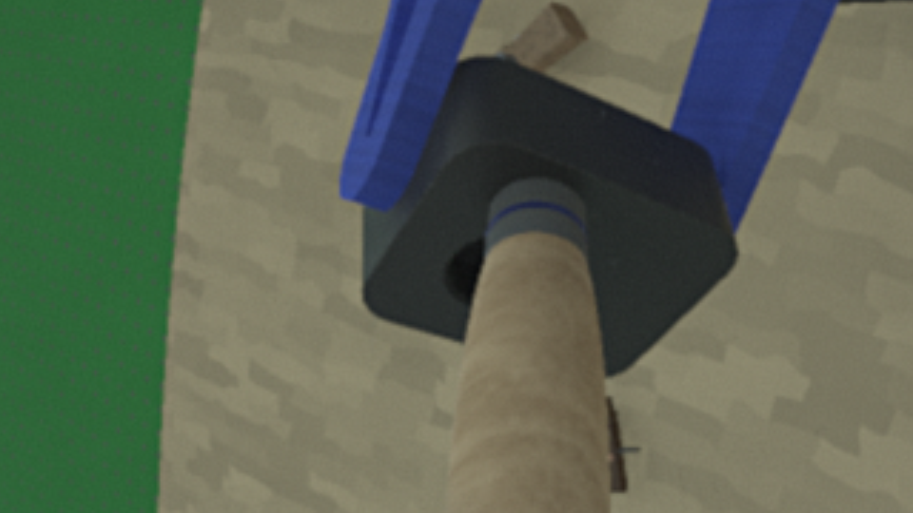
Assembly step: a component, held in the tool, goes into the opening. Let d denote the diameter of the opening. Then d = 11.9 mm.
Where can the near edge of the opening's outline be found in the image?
[494, 239]

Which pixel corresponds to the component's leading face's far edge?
[540, 246]

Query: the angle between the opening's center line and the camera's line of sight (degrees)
47

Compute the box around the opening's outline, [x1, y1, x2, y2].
[448, 238, 549, 307]

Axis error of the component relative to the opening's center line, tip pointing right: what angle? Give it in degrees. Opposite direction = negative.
6

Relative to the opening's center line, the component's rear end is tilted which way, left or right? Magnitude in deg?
6° left

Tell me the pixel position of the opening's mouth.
[499, 274]

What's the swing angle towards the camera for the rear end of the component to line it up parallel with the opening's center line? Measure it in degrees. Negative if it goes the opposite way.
-3

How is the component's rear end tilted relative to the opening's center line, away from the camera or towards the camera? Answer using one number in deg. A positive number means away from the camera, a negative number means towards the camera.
-3

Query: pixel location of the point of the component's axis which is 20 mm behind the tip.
[533, 346]

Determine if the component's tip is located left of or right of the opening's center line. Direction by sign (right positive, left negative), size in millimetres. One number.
5.1

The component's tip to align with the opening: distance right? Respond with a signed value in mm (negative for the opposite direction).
-5.1

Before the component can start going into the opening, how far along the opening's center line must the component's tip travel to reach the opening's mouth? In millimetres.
0.8 mm

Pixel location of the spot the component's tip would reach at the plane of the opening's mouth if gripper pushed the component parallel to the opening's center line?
[537, 208]

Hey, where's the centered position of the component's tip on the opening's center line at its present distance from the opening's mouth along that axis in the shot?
[499, 278]

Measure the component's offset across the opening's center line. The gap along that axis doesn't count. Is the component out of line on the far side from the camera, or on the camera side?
On the camera side, 10.1 mm.

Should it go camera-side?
No.

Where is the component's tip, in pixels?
[537, 213]

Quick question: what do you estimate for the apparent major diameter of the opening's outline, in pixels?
101

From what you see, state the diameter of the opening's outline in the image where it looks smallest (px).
68

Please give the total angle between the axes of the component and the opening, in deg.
7
